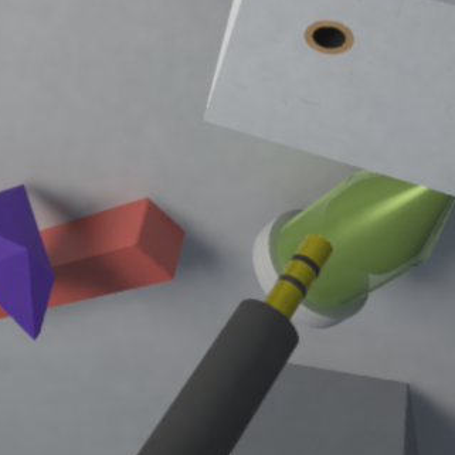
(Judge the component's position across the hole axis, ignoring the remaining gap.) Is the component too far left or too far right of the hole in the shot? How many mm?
Right, 2.3 mm
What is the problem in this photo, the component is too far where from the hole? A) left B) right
B
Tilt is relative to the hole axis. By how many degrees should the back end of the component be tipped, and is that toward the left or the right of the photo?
19°, toward the right.
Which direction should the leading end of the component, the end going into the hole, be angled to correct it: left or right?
left
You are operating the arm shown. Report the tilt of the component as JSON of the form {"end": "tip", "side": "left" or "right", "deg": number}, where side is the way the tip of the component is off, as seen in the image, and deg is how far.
{"end": "tip", "side": "right", "deg": 19}
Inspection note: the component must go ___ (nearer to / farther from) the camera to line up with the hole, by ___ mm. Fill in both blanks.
Nearer to, 16.5 mm
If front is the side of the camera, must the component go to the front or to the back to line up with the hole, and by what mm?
To the front, 16.5 mm.
